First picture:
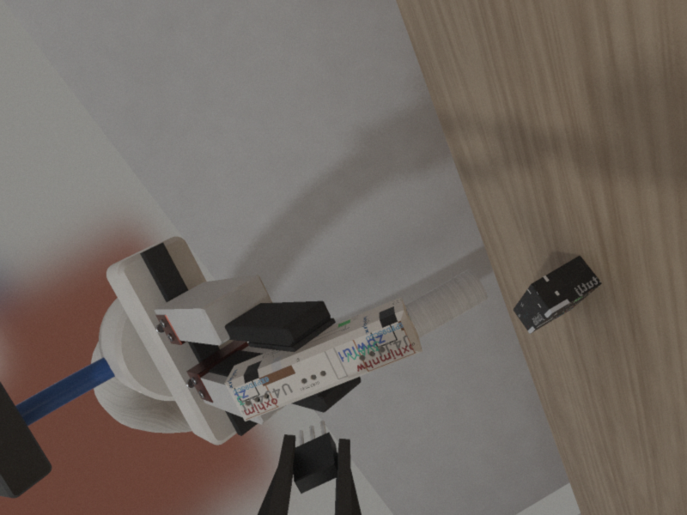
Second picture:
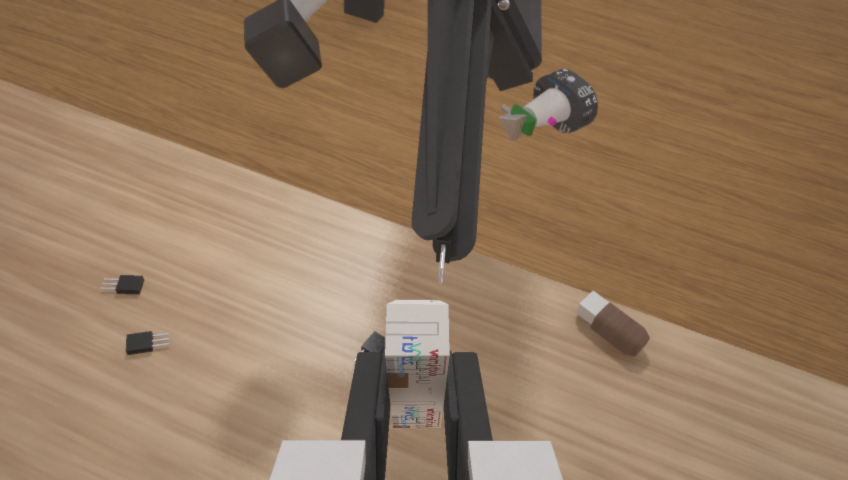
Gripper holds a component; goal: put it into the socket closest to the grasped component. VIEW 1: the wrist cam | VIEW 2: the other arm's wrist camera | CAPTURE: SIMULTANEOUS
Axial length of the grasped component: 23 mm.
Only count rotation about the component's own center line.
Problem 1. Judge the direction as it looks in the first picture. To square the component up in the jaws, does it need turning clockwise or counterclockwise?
Clockwise
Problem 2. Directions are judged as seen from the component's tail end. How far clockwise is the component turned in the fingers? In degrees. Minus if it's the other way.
-28
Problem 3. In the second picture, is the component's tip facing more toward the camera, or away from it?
Toward
